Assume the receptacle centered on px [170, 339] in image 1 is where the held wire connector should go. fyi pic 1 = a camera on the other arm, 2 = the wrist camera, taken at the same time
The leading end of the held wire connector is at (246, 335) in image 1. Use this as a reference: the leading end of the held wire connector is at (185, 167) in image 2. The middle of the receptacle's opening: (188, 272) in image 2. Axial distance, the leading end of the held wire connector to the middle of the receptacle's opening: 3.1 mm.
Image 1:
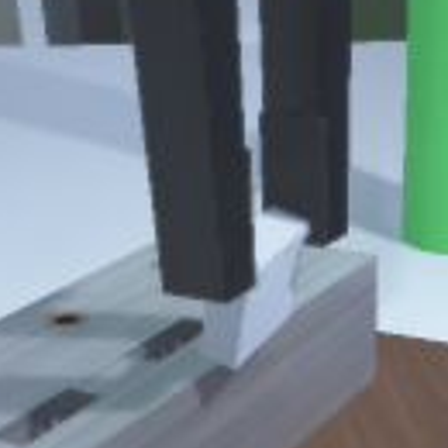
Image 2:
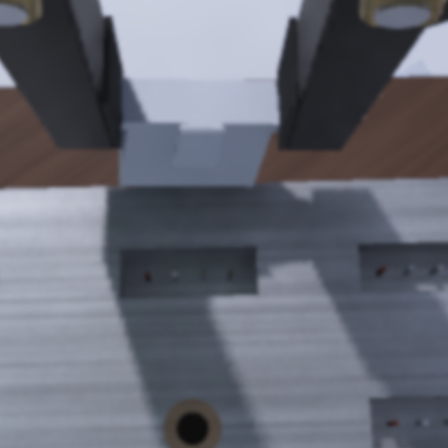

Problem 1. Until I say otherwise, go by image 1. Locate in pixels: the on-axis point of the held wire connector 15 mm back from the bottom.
(258, 256)
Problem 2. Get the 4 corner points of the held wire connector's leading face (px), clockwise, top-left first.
(199, 355), (256, 301), (289, 316), (235, 371)
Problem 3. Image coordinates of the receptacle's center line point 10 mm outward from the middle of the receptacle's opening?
(165, 282)
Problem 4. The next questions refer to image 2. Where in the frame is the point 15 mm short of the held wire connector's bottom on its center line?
(198, 111)
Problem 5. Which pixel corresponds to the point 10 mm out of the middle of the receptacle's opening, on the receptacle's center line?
(188, 260)
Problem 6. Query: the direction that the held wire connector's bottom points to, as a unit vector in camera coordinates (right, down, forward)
[-0.12, 0.53, 0.84]
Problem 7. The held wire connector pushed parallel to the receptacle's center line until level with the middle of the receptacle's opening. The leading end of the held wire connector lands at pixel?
(185, 172)
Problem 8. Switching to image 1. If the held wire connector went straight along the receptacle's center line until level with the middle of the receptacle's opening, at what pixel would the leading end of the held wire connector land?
(246, 352)
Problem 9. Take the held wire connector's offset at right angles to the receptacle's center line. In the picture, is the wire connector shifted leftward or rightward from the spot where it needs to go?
It's shifted rightward.
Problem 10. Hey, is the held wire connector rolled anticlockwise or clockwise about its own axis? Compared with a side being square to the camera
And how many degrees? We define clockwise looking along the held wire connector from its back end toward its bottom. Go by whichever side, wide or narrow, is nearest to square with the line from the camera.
clockwise, 23 degrees
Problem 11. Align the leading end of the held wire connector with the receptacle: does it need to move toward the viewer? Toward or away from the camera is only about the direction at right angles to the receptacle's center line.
no
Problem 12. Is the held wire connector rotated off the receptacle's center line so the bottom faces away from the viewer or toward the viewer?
away
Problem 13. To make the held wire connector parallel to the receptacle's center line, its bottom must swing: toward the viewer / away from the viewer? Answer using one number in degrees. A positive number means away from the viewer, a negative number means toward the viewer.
-15
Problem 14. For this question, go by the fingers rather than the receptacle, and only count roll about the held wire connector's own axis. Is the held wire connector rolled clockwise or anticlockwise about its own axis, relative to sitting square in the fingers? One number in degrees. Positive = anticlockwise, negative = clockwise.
4
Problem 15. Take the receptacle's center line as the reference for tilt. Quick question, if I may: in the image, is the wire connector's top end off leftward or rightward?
It is off 9° rightward.
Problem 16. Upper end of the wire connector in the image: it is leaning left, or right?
right
